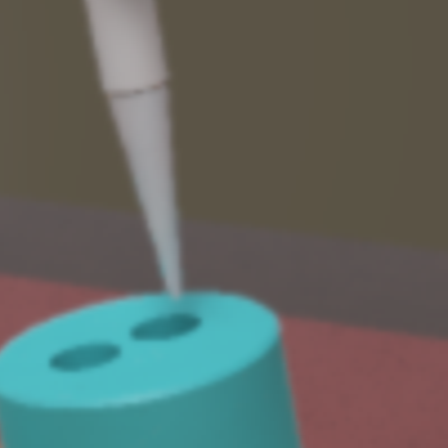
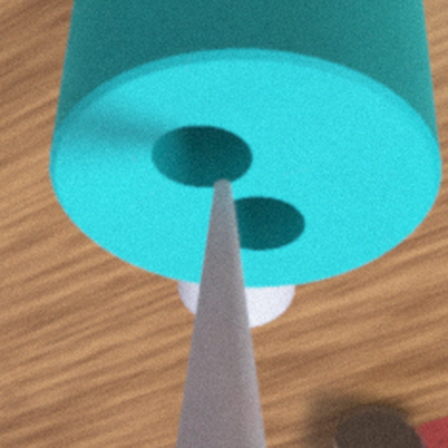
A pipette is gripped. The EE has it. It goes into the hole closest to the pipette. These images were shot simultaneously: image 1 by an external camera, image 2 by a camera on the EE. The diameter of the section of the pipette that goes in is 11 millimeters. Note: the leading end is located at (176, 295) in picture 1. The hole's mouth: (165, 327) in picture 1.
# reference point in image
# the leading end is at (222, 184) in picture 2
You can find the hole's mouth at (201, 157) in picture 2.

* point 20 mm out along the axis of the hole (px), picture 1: (145, 227)
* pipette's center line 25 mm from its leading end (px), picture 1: (152, 168)
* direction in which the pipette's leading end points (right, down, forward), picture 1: [0.20, 0.95, 0.23]
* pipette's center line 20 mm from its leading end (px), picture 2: (221, 319)
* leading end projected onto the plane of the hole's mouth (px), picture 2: (224, 143)
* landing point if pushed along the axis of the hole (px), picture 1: (182, 330)

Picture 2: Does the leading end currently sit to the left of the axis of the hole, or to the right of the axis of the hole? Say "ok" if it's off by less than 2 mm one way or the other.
right

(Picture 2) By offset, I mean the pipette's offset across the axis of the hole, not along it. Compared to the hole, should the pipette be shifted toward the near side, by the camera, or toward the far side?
Toward the far side, 3.2 mm.

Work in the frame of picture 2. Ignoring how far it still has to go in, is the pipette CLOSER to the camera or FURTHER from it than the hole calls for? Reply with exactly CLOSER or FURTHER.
CLOSER

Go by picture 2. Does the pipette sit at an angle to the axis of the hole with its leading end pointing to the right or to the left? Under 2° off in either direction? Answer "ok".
ok

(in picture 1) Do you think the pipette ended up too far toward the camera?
Yes

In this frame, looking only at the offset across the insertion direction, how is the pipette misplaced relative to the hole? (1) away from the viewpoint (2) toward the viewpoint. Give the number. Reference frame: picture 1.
2
